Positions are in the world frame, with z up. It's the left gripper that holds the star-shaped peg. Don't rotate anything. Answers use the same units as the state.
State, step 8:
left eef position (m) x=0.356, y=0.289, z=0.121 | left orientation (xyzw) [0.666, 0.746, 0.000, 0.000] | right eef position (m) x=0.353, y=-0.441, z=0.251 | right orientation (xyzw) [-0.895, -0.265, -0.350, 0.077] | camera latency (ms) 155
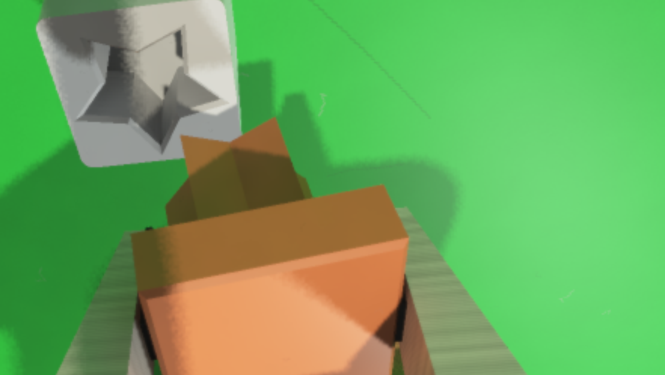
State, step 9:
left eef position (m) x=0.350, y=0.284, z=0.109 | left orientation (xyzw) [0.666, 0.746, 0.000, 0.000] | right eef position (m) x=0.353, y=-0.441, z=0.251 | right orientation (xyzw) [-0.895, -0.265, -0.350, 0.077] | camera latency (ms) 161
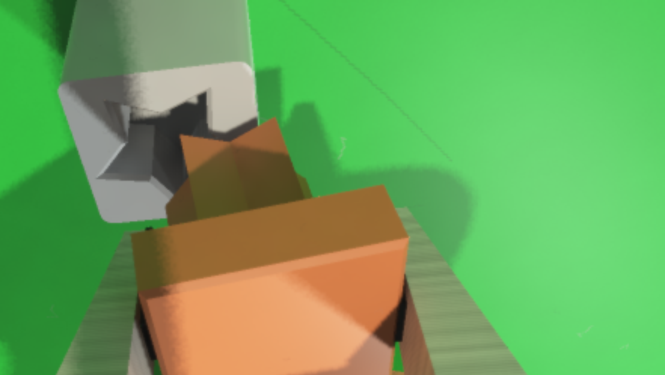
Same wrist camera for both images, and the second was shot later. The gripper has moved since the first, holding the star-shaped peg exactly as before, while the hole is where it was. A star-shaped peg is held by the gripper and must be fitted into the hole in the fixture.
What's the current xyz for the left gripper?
x=0.350, y=0.284, z=0.109
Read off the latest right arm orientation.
[-0.895, -0.265, -0.350, 0.077]
